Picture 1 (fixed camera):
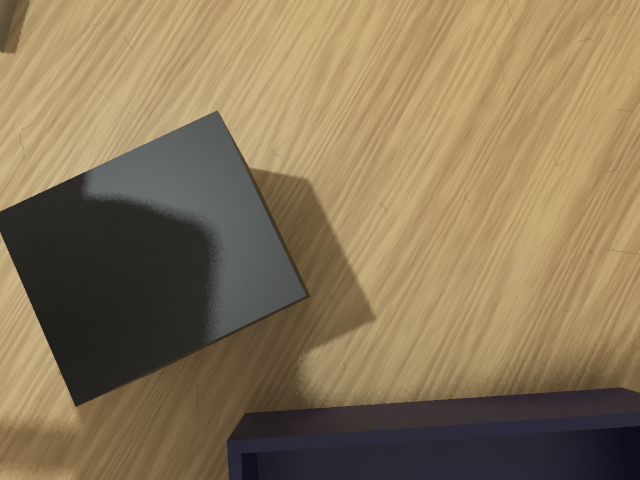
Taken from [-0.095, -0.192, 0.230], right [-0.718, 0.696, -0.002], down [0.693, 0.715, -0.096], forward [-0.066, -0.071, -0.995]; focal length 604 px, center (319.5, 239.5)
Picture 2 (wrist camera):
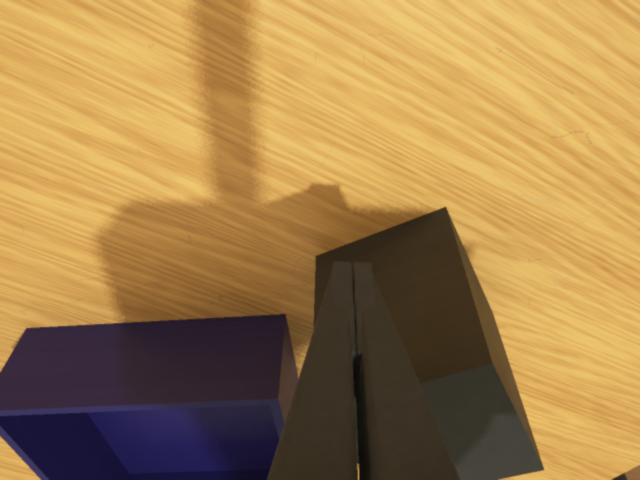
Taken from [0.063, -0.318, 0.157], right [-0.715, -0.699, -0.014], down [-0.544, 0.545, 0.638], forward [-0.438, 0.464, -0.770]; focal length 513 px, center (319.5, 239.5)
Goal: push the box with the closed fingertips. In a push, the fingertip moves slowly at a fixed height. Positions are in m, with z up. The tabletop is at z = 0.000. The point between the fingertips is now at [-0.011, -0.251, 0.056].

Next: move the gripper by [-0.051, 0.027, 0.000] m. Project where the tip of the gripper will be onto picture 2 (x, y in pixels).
[396, 400]

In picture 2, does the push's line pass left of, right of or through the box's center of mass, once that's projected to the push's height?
Left of it

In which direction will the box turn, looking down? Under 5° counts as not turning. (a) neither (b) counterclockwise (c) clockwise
b

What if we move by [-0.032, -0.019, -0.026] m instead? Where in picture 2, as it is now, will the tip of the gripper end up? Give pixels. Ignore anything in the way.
[458, 247]

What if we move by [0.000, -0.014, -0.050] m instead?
[375, 158]

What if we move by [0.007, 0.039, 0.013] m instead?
[234, 375]
